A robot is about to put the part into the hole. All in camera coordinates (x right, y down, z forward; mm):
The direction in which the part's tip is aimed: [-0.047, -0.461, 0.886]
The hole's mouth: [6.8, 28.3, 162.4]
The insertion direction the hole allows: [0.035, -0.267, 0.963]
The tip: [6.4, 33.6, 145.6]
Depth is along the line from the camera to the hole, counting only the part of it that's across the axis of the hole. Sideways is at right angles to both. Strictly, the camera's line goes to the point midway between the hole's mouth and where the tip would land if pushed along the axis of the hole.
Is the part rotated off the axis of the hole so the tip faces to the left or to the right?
Left

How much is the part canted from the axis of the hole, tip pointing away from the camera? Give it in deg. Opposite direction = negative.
-12.1

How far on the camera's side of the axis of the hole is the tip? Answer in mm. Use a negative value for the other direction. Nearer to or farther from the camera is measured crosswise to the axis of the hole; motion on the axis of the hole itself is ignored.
-1
